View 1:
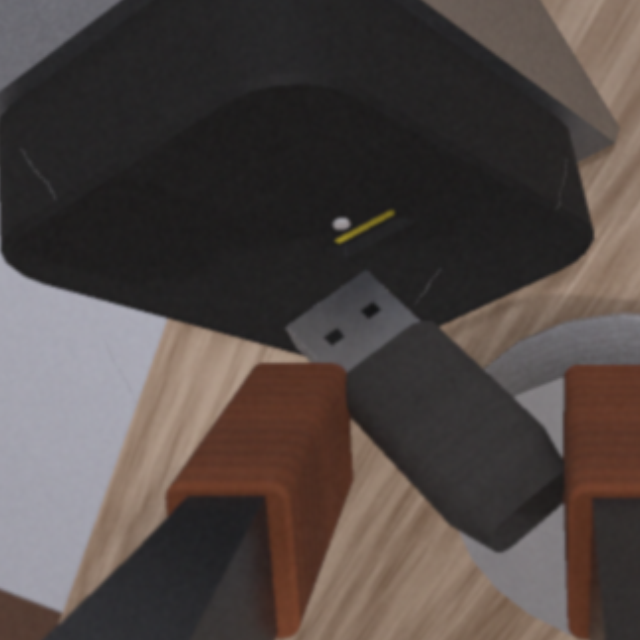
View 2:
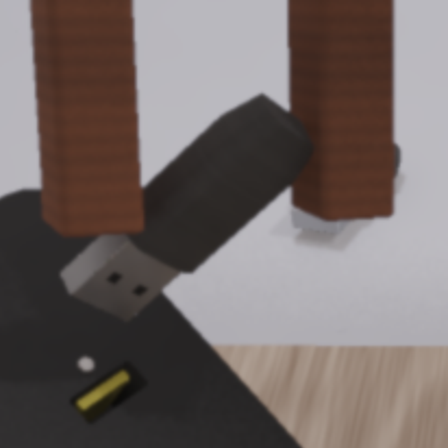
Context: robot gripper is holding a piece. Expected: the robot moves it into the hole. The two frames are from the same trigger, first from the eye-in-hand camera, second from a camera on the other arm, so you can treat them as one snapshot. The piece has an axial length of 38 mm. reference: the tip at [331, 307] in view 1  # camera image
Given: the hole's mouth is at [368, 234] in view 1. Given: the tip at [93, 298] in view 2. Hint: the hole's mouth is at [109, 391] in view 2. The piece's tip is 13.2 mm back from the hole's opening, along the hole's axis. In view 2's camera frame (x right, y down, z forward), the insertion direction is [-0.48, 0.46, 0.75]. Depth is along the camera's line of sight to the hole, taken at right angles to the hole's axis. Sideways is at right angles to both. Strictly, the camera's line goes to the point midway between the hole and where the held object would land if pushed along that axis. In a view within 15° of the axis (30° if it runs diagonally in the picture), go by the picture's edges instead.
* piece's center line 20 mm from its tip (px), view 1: [429, 407]
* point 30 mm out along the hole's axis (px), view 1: [403, 448]
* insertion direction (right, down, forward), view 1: [-0.20, -0.91, 0.36]
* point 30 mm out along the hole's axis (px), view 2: [182, 288]
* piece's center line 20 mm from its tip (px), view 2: [194, 207]
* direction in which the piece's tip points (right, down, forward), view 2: [-0.75, 0.61, 0.26]
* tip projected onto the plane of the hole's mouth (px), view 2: [65, 343]
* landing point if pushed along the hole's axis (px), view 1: [317, 212]
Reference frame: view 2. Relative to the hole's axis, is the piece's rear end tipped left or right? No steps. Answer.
right
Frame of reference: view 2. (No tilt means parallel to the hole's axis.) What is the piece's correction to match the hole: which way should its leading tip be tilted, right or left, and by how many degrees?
Right, 13 degrees
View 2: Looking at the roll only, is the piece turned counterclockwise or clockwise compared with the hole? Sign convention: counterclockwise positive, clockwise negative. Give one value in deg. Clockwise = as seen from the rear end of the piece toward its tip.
-32
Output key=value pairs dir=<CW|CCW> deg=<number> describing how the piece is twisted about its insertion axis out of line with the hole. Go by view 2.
dir=CW deg=32
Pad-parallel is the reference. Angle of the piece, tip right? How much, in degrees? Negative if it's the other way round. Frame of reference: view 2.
-41
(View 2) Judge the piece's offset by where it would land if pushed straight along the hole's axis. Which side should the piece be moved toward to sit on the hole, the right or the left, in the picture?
right
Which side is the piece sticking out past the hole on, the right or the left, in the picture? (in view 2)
left
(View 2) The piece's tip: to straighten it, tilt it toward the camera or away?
Away, by 31°.
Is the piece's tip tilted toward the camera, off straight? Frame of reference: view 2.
Yes.
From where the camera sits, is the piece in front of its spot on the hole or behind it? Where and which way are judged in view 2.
behind
